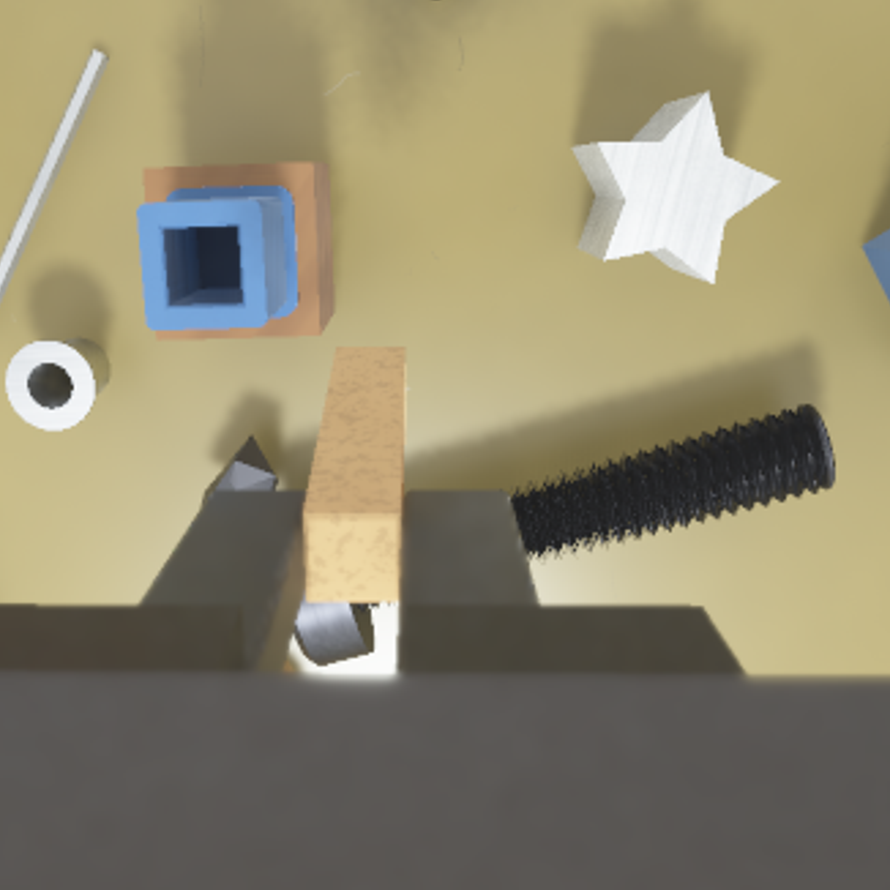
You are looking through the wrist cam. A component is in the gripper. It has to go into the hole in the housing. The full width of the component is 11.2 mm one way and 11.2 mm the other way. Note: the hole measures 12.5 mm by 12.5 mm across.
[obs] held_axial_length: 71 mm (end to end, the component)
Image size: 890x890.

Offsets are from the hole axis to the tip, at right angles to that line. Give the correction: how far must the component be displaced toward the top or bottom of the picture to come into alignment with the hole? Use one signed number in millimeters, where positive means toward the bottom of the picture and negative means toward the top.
-17.8 mm

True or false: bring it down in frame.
False

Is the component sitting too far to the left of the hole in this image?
No

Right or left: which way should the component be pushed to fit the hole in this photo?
It should be pushed to the left.

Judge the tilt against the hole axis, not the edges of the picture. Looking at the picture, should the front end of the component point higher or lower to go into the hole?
lower

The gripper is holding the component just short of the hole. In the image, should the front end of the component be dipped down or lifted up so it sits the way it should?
down
